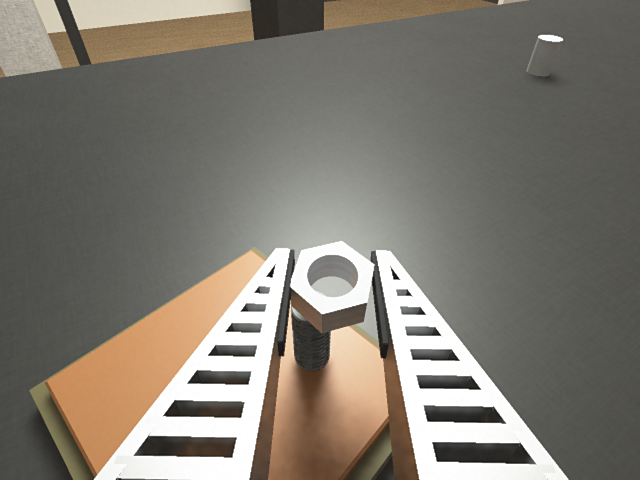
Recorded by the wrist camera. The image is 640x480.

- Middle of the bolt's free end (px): (311, 305)
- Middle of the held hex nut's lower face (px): (331, 296)
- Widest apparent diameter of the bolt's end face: 40 px
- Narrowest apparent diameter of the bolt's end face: 33 px
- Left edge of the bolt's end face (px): (290, 305)
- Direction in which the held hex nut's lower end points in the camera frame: [-0.01, 0.66, 0.75]
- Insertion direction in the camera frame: [-0.01, 0.75, 0.66]
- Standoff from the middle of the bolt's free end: 7.0 mm
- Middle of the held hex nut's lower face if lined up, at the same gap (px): (310, 289)
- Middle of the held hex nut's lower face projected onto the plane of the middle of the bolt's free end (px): (331, 312)

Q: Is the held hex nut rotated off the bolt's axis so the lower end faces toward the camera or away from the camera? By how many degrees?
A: Away, 8°

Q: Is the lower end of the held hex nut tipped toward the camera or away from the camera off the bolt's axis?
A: Away

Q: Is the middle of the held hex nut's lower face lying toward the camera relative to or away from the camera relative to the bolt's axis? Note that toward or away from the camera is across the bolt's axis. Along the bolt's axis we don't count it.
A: Toward

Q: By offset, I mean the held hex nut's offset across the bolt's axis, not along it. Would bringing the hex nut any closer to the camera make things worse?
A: Yes
